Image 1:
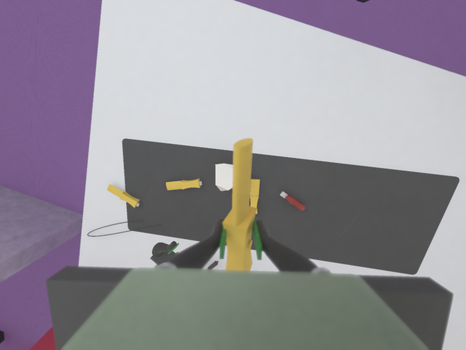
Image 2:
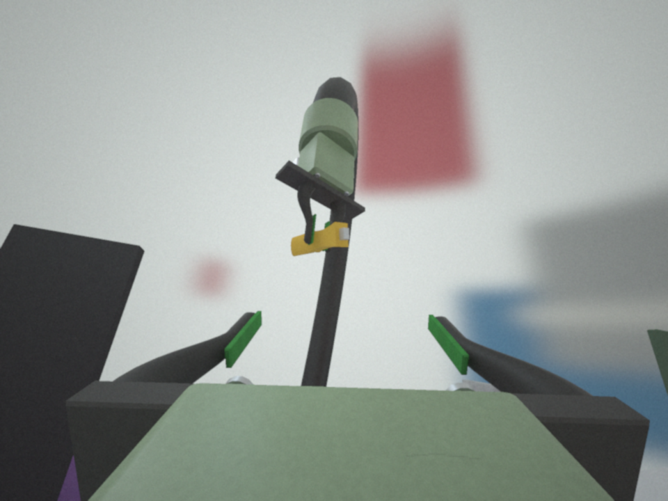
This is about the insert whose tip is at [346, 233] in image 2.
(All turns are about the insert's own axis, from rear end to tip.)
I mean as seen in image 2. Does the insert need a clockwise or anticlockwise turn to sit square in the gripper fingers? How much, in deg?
19 degrees clockwise
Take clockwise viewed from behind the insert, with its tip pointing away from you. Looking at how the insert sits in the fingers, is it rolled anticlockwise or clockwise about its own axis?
Clockwise
